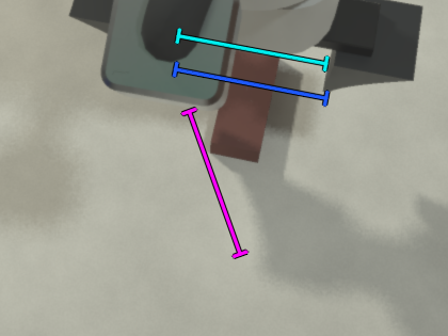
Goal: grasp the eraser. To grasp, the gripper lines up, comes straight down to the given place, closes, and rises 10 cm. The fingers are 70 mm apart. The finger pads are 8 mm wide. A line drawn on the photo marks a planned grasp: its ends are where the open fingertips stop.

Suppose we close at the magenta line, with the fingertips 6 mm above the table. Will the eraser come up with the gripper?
No
